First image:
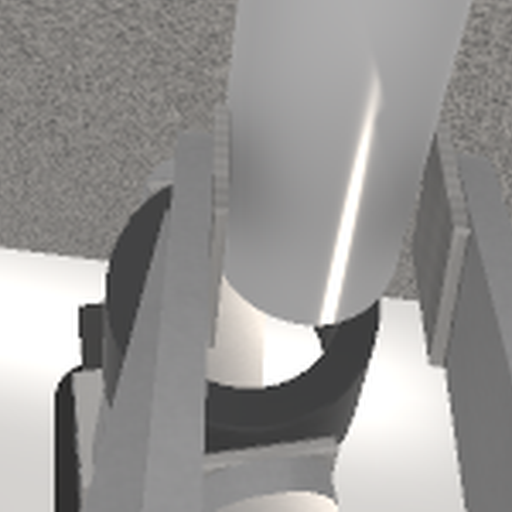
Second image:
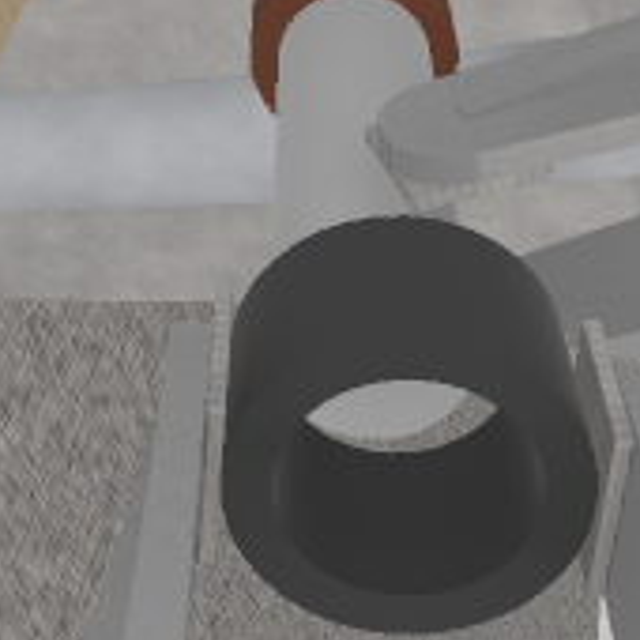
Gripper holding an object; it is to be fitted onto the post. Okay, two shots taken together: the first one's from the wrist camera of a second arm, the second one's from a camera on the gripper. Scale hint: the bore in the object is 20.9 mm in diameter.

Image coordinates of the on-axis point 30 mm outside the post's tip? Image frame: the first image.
(275, 376)
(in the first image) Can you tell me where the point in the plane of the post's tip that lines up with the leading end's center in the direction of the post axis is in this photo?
(249, 249)
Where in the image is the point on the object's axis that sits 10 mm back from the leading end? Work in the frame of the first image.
(235, 336)
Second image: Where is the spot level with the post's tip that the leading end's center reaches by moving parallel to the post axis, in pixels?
(391, 302)
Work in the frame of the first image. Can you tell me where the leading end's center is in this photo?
(243, 287)
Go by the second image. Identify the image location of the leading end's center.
(395, 356)
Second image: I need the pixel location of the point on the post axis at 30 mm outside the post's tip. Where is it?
(392, 623)
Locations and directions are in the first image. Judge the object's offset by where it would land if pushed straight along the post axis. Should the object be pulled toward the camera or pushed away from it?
pushed
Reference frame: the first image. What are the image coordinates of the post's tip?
(304, 233)
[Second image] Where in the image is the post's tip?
(373, 354)
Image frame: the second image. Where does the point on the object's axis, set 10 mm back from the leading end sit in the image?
(403, 438)
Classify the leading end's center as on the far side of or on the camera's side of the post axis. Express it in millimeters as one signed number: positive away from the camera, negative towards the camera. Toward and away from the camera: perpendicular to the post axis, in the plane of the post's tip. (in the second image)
-5.7
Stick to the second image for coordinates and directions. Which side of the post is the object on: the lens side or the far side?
the lens side
